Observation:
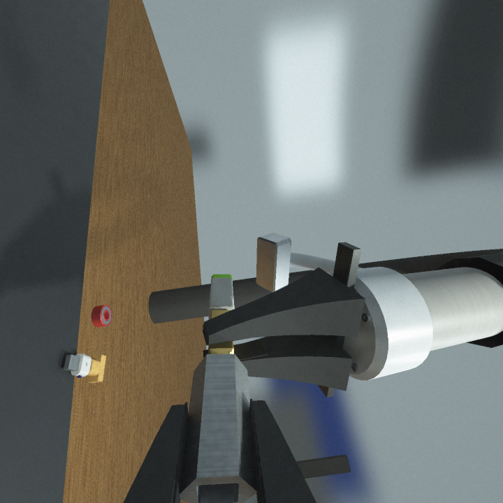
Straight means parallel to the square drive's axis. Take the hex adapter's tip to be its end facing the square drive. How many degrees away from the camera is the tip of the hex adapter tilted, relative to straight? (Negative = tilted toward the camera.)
-8°

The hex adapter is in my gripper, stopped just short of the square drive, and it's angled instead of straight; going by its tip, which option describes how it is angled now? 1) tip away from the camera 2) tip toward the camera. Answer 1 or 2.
2
